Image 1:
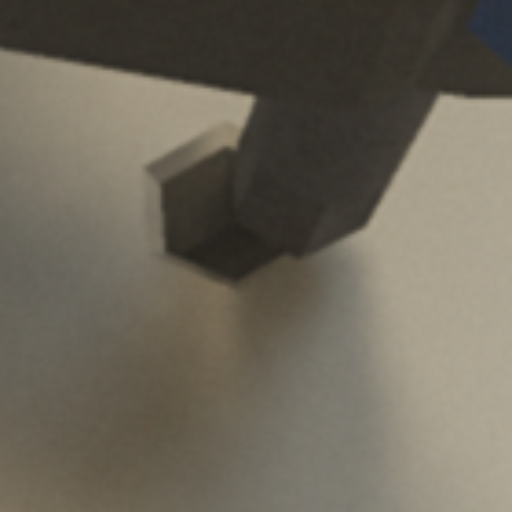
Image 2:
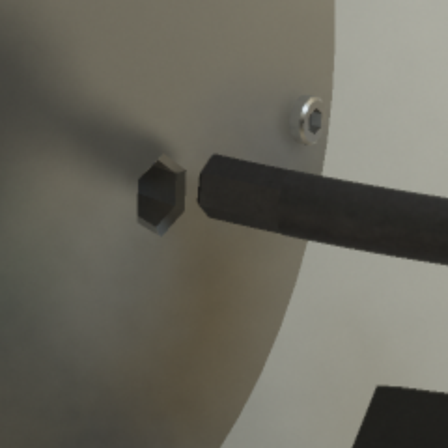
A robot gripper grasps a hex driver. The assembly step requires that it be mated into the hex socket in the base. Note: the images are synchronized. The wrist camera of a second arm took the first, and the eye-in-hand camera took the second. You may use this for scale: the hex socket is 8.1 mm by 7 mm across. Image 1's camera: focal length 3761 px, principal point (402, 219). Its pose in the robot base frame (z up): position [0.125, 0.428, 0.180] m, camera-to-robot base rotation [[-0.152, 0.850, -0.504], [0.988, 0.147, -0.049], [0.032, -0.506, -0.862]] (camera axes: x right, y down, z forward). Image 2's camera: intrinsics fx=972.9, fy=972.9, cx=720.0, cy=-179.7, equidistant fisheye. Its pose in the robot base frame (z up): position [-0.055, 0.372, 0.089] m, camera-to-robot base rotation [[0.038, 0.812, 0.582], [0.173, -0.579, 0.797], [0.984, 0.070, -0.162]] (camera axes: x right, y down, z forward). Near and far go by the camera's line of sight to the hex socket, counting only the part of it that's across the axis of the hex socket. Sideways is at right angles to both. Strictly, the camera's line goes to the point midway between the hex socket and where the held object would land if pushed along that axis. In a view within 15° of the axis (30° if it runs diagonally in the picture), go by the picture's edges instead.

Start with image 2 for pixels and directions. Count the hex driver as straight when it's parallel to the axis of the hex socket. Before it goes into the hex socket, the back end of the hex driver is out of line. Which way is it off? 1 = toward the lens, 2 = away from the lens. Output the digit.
2

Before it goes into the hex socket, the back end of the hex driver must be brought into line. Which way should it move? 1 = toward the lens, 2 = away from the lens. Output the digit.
1

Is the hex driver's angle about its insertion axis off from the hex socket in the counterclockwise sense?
No.

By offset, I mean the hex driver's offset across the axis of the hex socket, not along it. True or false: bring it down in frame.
True

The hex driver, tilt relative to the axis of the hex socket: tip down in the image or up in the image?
down

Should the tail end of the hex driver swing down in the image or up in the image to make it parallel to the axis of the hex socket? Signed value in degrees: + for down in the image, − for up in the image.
4

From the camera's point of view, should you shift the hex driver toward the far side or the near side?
The near side

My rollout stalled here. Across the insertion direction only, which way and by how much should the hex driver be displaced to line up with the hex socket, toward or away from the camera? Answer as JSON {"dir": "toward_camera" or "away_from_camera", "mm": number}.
{"dir": "toward_camera", "mm": 2}
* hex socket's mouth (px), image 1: (231, 204)
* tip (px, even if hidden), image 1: (299, 189)
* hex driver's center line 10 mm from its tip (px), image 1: (330, 125)
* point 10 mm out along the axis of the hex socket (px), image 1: (229, 99)
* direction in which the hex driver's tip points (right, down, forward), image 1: [-0.17, 0.29, 0.94]
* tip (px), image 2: (207, 184)
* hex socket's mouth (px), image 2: (162, 195)
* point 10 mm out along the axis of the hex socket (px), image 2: (229, 218)
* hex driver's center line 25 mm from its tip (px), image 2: (416, 226)
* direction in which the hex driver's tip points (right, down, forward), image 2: [-0.99, -0.13, -0.10]
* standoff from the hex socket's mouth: 4 mm
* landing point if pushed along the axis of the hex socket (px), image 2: (180, 176)
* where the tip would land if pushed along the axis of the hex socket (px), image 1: (298, 232)
